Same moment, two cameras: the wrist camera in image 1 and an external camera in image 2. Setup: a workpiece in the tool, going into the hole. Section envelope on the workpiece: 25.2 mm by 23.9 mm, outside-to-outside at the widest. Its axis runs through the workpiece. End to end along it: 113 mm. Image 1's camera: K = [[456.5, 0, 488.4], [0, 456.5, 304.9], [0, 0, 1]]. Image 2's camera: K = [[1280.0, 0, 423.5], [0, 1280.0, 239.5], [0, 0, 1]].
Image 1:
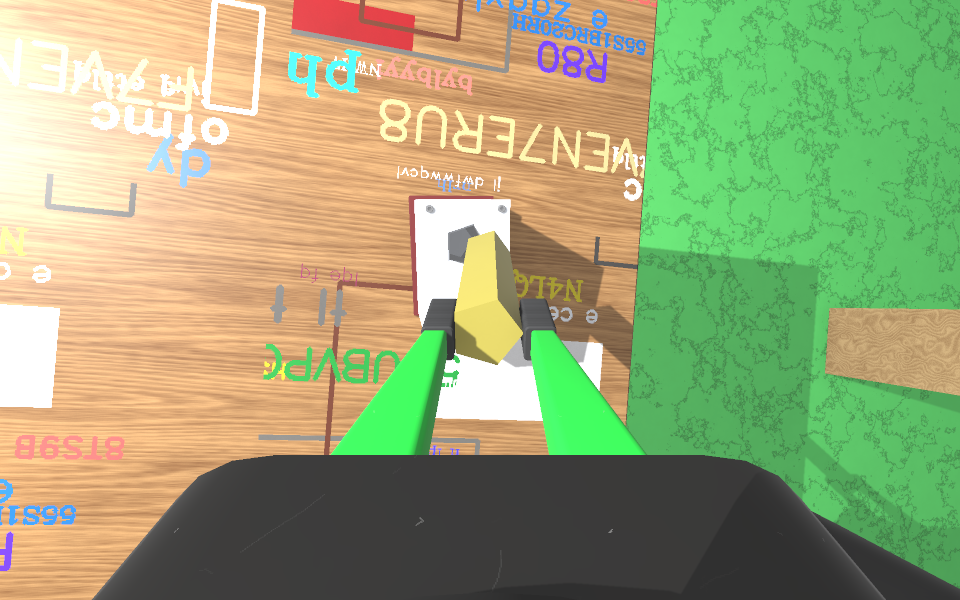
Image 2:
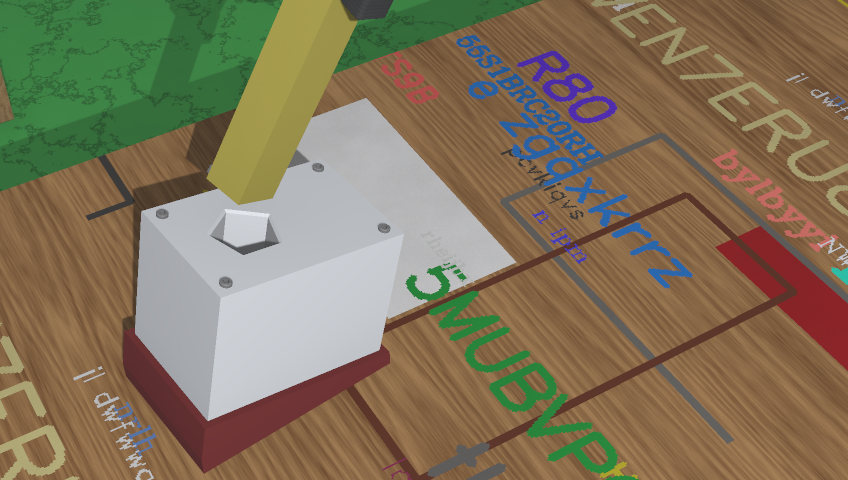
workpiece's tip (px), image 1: [487, 251]
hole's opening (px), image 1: [467, 246]
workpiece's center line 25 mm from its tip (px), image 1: [486, 263]
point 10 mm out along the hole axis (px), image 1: [470, 248]
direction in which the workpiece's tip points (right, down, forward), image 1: [0.00, -0.36, 0.93]
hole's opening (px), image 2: [245, 230]
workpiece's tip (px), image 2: [240, 181]
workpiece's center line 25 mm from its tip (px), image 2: [263, 130]
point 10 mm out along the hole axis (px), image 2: [248, 208]
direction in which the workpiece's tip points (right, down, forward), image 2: [-0.41, 0.68, 0.60]
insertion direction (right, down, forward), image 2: [-0.17, 0.78, 0.60]
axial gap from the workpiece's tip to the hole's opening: 16.0 mm
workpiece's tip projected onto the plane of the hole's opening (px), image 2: [236, 216]
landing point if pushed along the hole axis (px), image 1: [481, 249]

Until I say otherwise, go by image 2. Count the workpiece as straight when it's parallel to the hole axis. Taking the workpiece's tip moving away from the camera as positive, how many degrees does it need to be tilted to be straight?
-4.5°

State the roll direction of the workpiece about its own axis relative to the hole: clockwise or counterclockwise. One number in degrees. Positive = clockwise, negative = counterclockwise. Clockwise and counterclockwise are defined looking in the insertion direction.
-0.9

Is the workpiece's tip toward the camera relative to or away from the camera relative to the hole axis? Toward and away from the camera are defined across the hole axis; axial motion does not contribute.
away

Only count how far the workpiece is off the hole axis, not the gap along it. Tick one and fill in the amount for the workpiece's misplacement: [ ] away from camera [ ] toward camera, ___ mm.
Away from camera, 8.1 mm

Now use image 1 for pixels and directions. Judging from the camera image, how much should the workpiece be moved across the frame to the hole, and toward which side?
8.8 mm toward the left

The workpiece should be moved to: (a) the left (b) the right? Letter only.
a

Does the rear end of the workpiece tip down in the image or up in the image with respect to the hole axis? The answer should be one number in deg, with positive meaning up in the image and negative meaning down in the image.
-8.6

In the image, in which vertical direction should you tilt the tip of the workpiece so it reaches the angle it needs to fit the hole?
Down
